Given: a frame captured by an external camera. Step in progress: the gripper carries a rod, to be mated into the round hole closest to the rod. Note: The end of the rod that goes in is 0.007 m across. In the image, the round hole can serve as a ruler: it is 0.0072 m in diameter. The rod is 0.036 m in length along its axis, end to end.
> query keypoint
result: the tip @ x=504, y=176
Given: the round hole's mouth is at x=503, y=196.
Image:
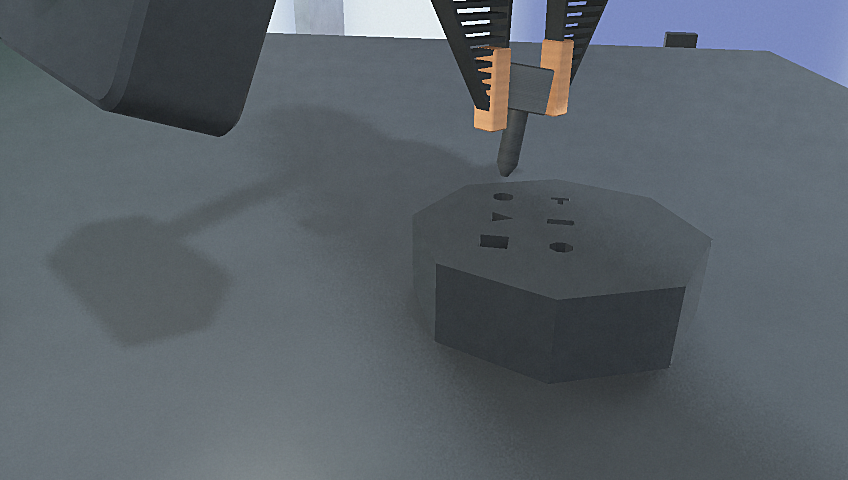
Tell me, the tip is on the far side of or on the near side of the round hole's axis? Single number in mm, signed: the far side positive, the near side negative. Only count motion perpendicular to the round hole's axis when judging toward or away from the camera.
-0.9

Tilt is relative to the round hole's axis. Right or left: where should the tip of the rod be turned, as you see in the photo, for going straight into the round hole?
right

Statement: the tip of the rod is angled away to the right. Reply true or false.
false

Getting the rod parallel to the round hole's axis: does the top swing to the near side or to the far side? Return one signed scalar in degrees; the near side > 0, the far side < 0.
11

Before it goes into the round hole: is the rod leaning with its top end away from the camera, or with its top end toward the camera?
away
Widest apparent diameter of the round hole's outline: 22 px
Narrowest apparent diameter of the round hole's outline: 8 px
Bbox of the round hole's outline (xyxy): [492, 193, 514, 200]
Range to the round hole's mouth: 20.8 cm
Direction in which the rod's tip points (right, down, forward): [-0.17, 0.95, 0.25]
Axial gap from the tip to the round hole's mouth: 7.5 mm
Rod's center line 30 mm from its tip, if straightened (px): x=510, y=84
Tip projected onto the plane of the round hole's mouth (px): x=503, y=197
